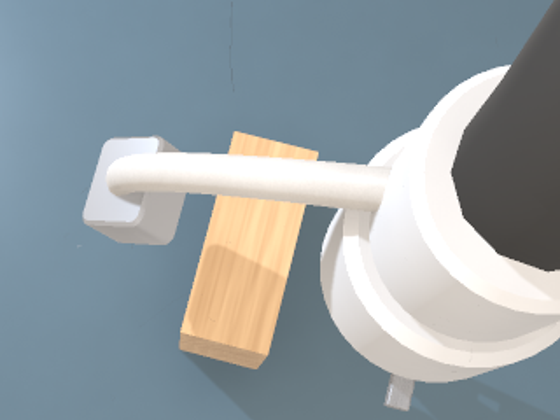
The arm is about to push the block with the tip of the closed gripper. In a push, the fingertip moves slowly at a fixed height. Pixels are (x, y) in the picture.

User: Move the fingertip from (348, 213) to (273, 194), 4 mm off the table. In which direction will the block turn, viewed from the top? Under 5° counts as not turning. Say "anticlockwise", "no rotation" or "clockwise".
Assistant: anticlockwise
